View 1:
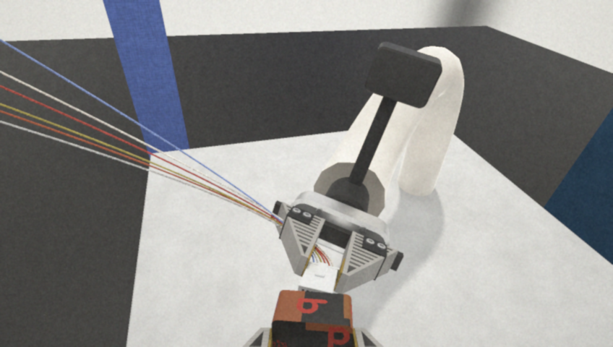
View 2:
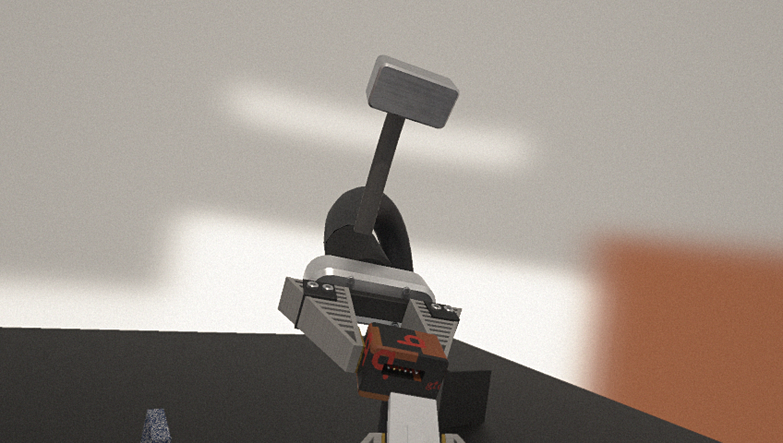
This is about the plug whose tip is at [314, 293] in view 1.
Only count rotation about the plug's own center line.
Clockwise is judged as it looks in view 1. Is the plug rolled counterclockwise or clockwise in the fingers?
Counterclockwise
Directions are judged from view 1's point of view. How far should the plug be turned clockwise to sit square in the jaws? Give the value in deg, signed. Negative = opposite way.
+12
